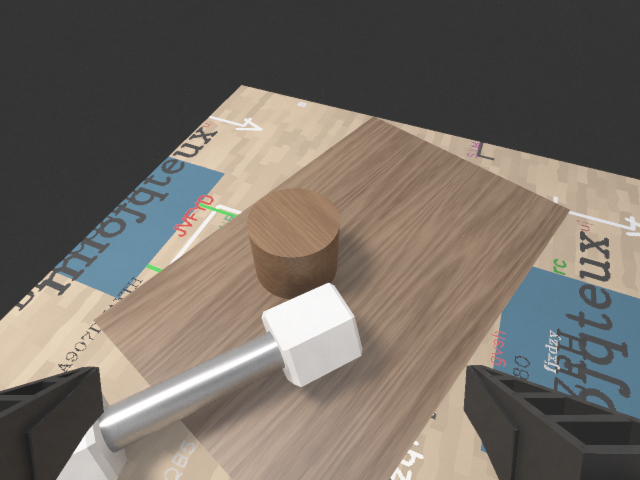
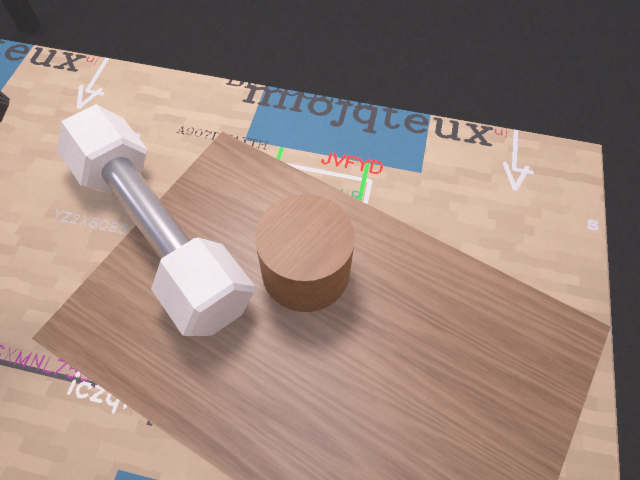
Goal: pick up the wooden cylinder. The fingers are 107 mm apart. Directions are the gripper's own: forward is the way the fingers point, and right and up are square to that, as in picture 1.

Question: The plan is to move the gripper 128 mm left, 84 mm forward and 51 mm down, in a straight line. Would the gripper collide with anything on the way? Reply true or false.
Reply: false
